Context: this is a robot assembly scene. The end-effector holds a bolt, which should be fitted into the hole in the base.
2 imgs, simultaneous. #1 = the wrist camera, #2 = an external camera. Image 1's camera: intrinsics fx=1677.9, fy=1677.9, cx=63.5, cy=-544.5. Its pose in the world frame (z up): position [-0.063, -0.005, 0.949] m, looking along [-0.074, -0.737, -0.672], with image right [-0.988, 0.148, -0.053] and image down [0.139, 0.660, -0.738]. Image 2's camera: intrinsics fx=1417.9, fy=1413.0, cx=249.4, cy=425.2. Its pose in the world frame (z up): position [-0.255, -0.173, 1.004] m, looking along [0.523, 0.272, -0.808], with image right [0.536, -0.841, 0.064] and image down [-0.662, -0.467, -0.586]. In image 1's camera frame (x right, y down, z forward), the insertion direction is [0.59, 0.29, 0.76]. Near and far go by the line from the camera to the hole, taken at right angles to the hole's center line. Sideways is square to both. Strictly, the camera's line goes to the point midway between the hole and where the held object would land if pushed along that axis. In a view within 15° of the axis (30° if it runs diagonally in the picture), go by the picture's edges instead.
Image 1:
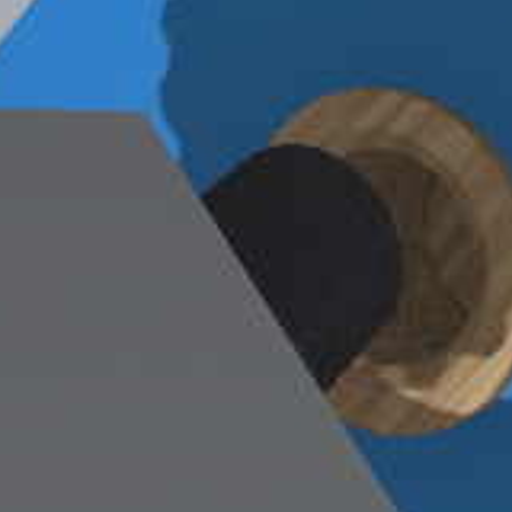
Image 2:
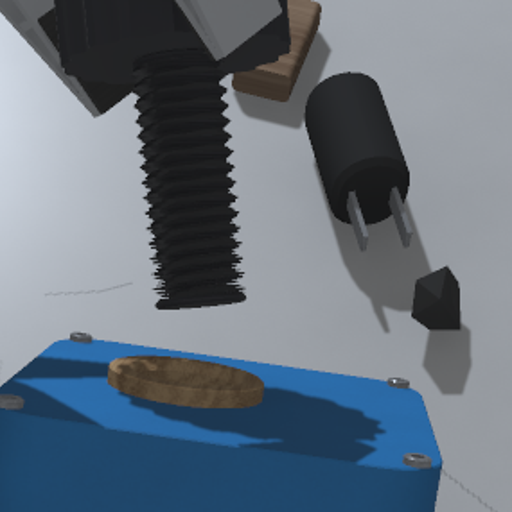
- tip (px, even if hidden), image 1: [312, 241]
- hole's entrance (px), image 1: [376, 256]
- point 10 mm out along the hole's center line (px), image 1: [331, 263]
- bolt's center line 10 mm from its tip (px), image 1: [268, 282]
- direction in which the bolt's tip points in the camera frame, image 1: [0.53, 0.01, 0.85]
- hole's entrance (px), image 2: [187, 372]
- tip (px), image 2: [201, 305]
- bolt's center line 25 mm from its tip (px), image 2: [189, 185]
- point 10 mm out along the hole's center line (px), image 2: [193, 326]
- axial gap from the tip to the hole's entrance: 15 mm
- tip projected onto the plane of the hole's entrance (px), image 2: [192, 374]
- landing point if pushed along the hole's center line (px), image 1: [379, 232]

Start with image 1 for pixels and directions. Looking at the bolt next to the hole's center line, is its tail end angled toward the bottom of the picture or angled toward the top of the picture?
down

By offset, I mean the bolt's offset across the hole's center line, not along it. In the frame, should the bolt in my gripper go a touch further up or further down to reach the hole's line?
down

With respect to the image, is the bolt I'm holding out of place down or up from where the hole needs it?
up

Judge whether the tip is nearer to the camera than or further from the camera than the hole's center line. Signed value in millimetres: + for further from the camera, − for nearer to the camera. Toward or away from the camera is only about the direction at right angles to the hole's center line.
-1

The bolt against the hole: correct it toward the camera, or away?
away
